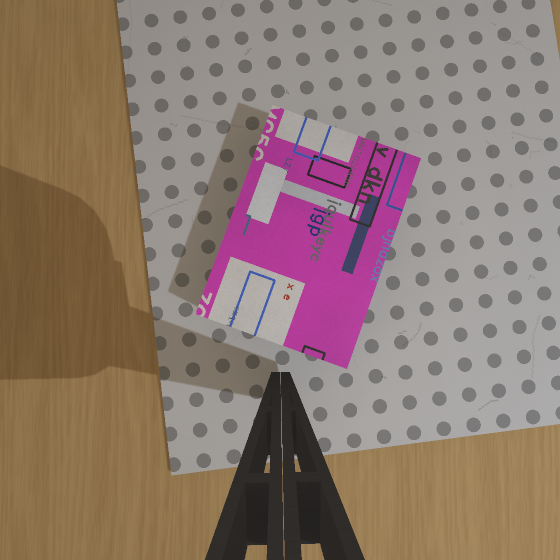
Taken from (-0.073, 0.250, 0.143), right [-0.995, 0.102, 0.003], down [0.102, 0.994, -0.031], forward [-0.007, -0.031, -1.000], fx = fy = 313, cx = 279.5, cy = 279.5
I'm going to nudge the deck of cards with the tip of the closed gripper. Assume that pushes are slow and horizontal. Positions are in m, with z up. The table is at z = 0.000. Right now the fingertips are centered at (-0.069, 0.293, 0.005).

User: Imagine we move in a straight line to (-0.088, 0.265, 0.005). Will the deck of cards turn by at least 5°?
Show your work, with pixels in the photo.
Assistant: The push goes from (280, 388) to (317, 320).
In the photo, it goes mostly up.
The center of mass is at (307, 239).
The push's line passes right of the center of mass.
Pushing up, right of the center of mass, turns it counterclockwise.
Answer: Yes.
